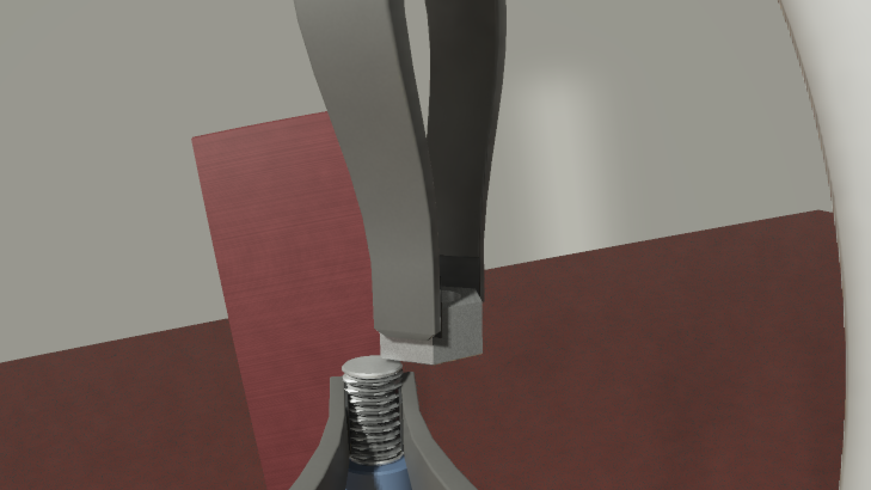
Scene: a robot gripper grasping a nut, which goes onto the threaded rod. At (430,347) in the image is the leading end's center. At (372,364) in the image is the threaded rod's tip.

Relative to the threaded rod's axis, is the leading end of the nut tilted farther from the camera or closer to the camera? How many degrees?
0 degrees
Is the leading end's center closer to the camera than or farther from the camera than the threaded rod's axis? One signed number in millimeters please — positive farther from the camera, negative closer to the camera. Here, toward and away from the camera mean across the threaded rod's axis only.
7
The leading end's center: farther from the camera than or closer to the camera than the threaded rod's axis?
farther
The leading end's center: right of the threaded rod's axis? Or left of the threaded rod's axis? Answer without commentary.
right
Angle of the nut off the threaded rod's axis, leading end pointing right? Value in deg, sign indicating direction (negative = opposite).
0
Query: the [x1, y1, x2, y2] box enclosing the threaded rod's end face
[343, 355, 400, 373]
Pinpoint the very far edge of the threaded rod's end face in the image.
(372,355)
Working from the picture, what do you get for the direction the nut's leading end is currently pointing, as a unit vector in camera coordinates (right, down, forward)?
[0.08, 0.97, 0.25]
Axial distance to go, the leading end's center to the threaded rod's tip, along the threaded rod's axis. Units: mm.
2 mm
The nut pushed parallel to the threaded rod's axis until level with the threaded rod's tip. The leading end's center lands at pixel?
(430,354)
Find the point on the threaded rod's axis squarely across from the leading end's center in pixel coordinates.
(371,357)
